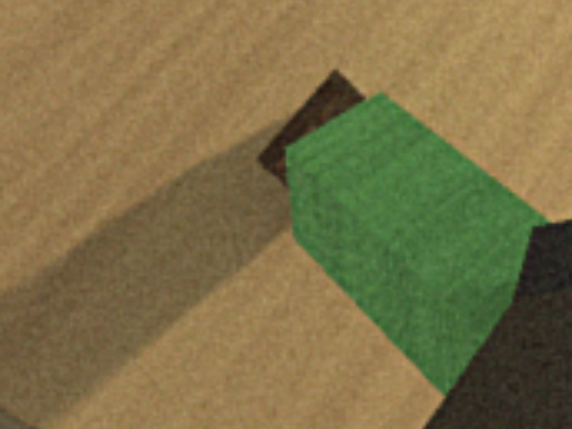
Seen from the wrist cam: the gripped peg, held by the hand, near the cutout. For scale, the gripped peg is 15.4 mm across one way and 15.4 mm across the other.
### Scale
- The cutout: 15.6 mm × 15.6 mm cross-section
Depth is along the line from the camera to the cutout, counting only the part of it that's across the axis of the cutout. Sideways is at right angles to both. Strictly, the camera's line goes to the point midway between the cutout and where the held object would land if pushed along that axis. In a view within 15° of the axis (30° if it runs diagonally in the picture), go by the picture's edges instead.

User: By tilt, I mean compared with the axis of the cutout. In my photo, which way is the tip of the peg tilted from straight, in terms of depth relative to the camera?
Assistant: Toward the camera
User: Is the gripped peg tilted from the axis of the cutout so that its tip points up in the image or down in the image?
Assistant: up
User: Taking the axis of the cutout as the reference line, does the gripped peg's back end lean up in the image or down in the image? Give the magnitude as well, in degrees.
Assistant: down, 2°
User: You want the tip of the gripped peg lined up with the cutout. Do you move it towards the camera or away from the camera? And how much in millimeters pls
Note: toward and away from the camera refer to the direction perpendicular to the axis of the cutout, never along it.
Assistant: away, 0.2 mm
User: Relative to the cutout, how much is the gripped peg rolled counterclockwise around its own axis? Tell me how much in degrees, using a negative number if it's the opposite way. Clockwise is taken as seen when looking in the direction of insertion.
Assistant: -28
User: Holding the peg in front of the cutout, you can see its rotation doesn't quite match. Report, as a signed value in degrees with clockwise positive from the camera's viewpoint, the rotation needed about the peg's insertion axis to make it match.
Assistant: -28 degrees
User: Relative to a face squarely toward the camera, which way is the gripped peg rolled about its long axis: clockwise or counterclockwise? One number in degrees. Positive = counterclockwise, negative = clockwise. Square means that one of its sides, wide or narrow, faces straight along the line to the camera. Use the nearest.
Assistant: -29
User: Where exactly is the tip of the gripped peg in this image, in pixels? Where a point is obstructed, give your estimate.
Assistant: (338, 162)
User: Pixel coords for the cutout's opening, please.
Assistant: (327, 140)
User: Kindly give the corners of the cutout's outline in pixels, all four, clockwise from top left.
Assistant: (335, 66), (391, 122), (318, 214), (254, 159)
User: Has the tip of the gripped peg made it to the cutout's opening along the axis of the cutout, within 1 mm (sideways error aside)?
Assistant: no
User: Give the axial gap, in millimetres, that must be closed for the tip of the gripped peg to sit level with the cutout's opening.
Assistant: 6.3 mm
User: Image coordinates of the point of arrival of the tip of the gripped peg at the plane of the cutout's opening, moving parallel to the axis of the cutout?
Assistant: (320, 147)
